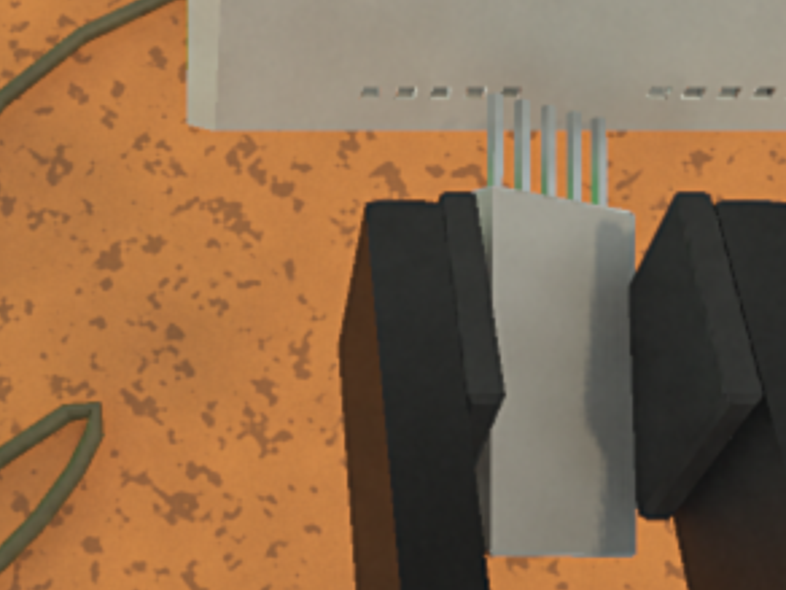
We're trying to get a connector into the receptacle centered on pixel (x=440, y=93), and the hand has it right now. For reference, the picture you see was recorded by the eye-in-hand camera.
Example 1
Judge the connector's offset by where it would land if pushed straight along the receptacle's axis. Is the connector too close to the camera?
No.

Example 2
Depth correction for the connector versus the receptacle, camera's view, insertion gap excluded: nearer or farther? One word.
nearer

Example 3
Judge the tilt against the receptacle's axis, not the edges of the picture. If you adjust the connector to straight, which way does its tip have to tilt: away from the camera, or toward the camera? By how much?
Away from the camera, 18 degrees

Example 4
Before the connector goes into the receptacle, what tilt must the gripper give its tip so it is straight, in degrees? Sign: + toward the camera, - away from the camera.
-18°

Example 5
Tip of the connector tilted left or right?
Right

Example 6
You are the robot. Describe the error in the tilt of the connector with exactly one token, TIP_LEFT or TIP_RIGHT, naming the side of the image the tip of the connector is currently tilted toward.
TIP_RIGHT

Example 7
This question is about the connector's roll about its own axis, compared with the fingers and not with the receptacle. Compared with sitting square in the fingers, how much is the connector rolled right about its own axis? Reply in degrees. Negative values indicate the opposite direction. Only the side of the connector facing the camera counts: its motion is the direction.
29

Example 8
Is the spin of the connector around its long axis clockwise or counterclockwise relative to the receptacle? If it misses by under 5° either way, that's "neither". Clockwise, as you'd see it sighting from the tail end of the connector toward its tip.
Clockwise

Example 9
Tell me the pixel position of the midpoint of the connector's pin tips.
[548, 106]

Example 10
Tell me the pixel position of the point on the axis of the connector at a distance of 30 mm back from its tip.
[547, 524]

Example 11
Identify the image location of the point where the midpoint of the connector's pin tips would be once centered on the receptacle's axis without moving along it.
[442, 104]

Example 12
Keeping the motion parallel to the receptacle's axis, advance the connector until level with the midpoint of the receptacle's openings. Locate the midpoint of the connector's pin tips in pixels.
[546, 95]
